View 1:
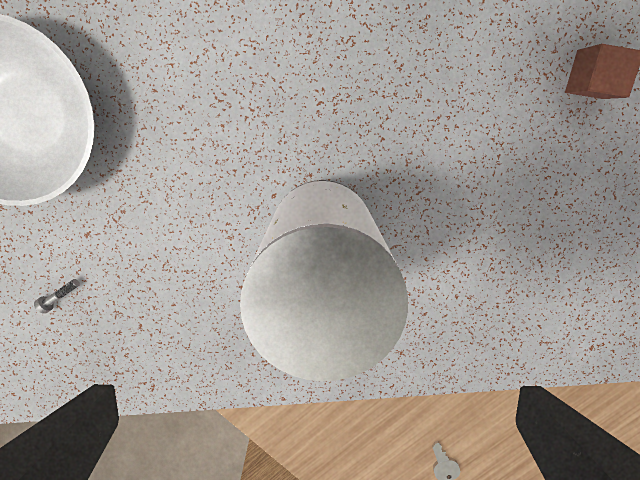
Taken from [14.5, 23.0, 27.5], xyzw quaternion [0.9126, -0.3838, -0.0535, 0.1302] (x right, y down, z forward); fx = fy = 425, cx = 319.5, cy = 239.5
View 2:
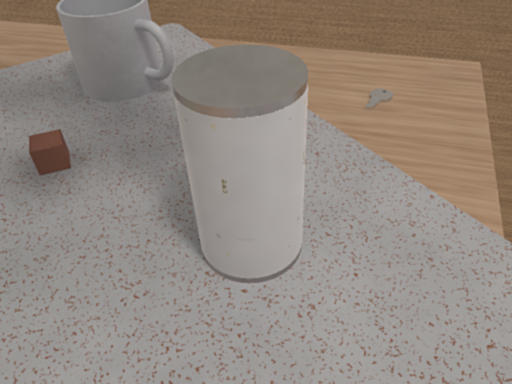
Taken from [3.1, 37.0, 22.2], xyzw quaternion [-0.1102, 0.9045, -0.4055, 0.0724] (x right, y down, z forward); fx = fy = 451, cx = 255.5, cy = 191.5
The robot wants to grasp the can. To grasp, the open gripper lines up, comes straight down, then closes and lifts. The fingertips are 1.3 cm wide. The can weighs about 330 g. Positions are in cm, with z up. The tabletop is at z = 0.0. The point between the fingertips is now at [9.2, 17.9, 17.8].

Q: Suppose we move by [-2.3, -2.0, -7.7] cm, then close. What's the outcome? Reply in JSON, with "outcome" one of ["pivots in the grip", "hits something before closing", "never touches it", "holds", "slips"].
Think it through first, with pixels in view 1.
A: Open fingertips: [197, 351] and [430, 351]
Their height above the table: 10.1 cm
Way in: clear.
The fingers overlap it by 2.1 cm from their tips.
They meet a corner or a slope.
That's too steep for friction to hold.
Answer: {"outcome": "slips"}

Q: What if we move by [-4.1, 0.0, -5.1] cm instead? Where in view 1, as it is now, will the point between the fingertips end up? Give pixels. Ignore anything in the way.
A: [246, 383]

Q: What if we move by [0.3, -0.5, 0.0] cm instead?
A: [337, 407]

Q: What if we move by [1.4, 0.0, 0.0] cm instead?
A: [354, 370]
